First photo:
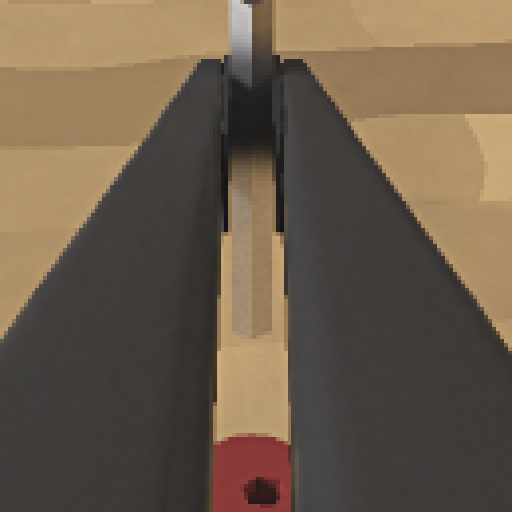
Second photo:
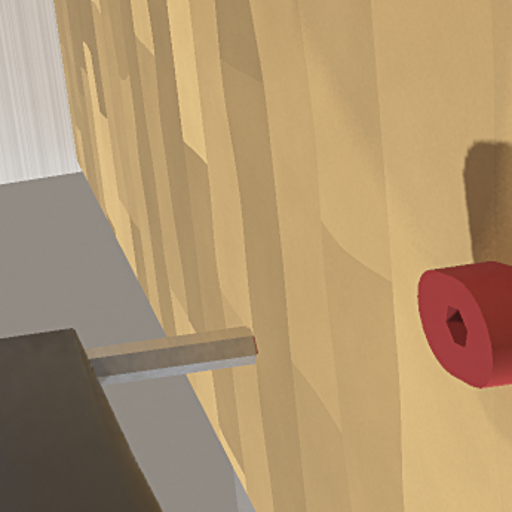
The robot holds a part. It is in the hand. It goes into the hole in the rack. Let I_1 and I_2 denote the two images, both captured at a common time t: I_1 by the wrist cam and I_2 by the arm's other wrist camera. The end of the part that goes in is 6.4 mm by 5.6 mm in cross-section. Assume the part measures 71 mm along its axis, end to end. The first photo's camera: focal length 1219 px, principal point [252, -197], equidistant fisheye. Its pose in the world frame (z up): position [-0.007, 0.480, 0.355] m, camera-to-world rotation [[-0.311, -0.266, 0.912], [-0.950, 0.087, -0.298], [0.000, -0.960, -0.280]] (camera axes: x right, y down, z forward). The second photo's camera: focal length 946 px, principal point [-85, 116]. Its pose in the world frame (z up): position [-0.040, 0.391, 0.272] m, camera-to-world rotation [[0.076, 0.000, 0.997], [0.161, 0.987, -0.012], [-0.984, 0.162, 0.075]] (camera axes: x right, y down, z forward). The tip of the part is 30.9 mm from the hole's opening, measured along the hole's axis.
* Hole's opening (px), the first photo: [264, 491]
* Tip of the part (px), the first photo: [252, 327]
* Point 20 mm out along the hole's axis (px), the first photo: [264, 405]
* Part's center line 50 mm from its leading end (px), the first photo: [252, 30]
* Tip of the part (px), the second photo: [253, 344]
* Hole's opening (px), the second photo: [456, 326]
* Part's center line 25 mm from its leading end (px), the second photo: [107, 365]
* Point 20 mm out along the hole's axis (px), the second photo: [331, 344]
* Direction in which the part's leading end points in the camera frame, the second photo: [0.98, -0.16, -0.08]
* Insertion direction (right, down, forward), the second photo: [0.98, -0.16, -0.08]
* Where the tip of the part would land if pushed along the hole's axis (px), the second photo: [438, 318]
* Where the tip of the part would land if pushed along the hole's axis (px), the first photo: [252, 465]

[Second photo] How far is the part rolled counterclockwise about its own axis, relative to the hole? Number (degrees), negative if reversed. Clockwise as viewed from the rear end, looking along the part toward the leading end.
-18.1

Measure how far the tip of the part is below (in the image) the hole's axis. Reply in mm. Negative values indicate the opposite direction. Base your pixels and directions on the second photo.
-1.7

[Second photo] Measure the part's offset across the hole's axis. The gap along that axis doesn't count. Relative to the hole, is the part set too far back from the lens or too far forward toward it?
Too far back from the lens, 5.9 mm.

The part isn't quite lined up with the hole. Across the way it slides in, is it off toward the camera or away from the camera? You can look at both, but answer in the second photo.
away

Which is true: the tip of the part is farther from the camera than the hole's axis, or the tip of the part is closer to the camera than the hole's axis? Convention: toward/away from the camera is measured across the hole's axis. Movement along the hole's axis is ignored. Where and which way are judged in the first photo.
Farther
